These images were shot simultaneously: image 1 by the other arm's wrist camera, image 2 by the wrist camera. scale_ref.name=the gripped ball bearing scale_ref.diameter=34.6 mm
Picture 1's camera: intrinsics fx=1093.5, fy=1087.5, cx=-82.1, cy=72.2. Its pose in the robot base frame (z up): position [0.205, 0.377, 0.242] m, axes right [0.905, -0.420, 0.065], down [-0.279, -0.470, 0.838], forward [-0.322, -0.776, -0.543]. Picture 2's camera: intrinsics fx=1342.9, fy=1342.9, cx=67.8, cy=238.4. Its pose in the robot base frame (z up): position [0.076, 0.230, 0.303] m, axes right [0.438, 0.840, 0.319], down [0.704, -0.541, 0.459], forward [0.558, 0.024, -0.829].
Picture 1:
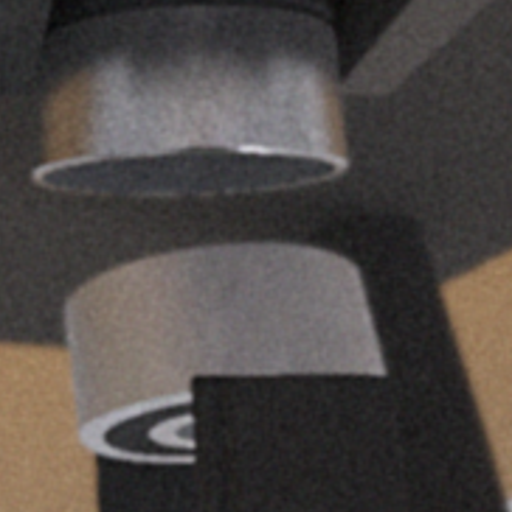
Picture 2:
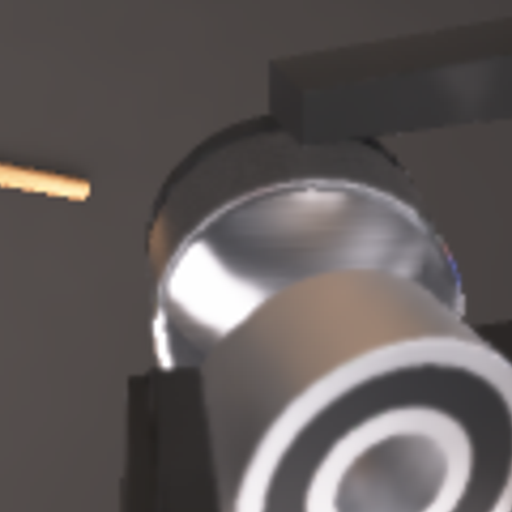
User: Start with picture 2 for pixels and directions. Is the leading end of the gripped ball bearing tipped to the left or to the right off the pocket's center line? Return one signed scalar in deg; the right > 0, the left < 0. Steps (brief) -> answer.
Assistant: Leading end at (323,405)
10 mm back along its center line: (366,456)
If it were straight, that would be at (338,457)
The difference has a component of 27.3 px to the right
At about 9.53 px/mm, that's 27.3 / 9.53 = 2.9 mm
Its tail end leans asin(2.9 / 10) = 17° that way, so its leading end points to the left
Answer: -17
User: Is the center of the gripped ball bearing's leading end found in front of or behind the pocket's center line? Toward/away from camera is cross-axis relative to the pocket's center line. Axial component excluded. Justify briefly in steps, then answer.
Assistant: Picture 2: leading end at (323,405), pocket at (307,322)
Picture 1: leading end at (208,299), pocket at (184,176)
Let g be the gap along the axis, d the offset away from picture 2's camera, and s the offset to the right in picture 2
s ≈ -0.9 mm
In picture 2 it looks 9.4 mm out along the axis: 0.52 g + 0.86 d = 9.4
In picture 1 it looks 14.9 mm out along the axis: 0.99 g - 0.14 s = 14.9
Solving: g = 14.9 mm, d = 1.9 mm
Answer: behind
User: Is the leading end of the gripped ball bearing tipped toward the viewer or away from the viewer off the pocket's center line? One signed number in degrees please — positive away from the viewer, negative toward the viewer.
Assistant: -7
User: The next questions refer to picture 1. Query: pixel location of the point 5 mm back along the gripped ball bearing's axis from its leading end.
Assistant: (216,339)
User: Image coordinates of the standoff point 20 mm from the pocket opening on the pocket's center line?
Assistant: (194,342)
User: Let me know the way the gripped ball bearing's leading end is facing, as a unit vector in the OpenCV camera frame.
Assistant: [-0.04, -0.85, 0.52]
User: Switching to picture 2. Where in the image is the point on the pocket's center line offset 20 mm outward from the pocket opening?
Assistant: (334,414)
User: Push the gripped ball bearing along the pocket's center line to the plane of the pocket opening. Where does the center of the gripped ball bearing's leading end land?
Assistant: (304,337)
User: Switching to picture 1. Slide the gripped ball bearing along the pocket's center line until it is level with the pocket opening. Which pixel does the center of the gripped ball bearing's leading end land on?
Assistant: (201,176)
